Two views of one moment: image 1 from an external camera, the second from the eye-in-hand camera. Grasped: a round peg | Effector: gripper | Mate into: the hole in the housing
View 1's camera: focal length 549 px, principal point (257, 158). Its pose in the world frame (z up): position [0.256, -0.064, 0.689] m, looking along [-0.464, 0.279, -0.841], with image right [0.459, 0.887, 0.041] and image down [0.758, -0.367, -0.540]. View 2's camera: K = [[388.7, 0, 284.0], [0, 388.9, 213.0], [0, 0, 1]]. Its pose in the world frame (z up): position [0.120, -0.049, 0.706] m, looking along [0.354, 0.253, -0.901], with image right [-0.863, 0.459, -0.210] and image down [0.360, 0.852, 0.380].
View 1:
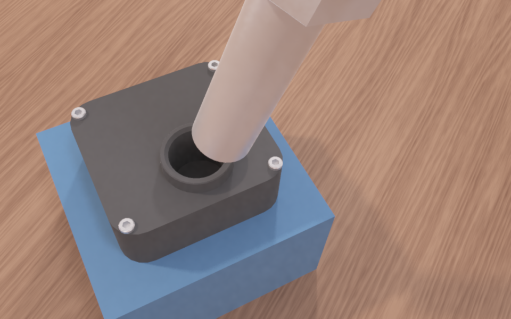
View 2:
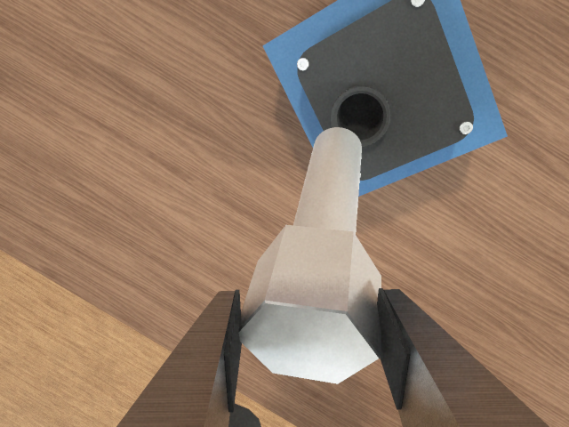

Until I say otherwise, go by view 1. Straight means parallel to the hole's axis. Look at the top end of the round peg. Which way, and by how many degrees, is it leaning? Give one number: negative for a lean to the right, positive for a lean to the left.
-17°

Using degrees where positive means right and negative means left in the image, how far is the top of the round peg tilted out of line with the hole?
17°

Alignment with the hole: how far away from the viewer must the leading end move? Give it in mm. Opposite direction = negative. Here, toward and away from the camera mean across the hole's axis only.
9.7

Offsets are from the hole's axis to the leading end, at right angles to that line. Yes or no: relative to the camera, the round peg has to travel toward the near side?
No
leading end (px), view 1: (222, 136)
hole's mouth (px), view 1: (196, 151)
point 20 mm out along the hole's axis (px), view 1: (194, 122)
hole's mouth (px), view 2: (359, 117)
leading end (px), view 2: (337, 149)
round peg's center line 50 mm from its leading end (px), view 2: (326, 217)
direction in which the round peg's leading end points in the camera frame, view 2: [0.19, -0.63, 0.75]
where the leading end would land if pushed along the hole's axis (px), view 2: (341, 138)
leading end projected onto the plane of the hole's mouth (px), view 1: (222, 170)

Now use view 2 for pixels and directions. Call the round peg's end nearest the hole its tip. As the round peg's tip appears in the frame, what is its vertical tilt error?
Tip tilted up

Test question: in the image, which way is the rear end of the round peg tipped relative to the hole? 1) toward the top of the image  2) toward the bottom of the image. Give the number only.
2
